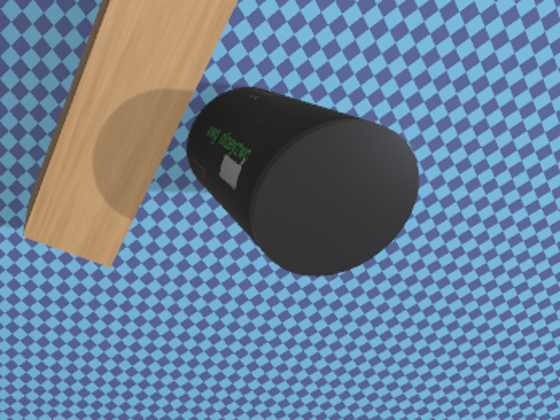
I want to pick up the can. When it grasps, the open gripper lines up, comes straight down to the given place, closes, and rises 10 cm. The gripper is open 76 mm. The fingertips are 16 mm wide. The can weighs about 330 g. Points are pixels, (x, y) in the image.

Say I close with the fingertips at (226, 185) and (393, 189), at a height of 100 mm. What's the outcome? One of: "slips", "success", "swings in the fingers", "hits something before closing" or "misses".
success
